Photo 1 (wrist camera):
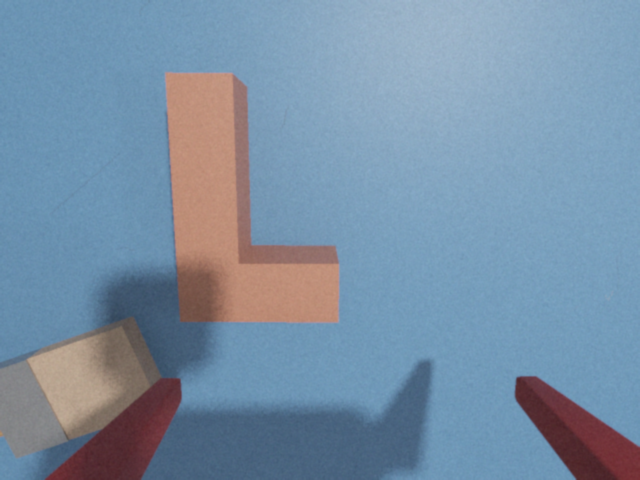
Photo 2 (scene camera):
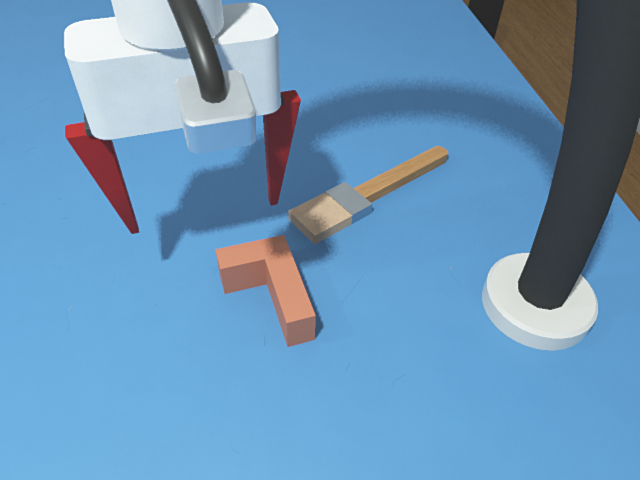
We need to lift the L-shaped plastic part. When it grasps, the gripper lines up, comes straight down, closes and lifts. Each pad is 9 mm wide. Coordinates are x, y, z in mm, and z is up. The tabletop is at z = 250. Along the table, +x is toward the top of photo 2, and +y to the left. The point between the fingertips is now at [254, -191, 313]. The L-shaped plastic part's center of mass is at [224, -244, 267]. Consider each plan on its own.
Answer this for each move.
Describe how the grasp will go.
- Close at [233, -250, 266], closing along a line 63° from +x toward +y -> It slips out as the fingers close.
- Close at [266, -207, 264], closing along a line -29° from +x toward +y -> A finger catches its edge, and pushes it aside.
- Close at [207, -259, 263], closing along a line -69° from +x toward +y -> It's held firmly, and lifts cleanly.
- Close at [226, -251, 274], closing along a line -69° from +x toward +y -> It's held firmly, and lifts cleanly.
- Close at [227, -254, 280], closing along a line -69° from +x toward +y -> It's held firmly, and lifts cleanly.
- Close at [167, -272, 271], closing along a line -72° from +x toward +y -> The fingers miss it, and close on air.
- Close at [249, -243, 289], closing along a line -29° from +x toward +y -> The fingers miss it, and close on air.
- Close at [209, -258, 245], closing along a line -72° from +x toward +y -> A finger hits the table on the way in.
